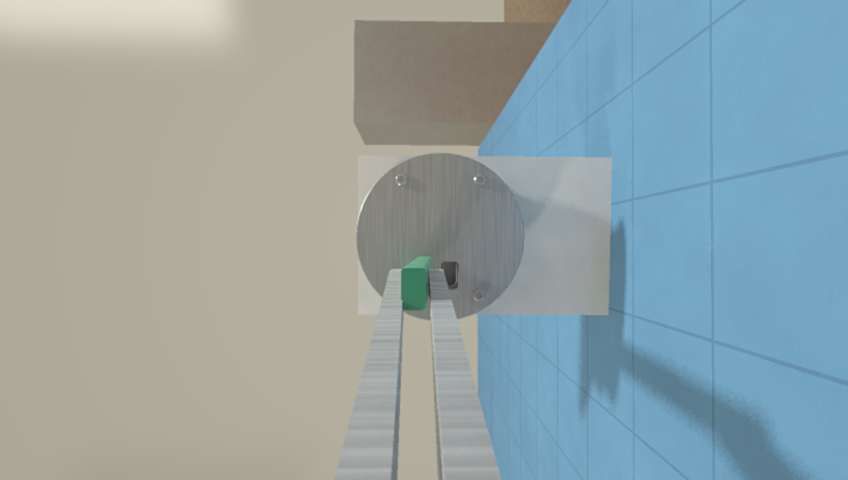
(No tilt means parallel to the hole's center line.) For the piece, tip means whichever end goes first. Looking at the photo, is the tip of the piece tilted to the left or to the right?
To the right.
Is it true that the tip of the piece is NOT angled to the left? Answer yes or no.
yes
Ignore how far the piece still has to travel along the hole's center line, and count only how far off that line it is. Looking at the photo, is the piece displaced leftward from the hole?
Yes
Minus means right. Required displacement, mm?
-13 mm
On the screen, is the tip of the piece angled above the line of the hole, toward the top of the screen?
No
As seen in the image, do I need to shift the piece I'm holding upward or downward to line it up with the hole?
downward
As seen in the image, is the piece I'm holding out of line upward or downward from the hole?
upward
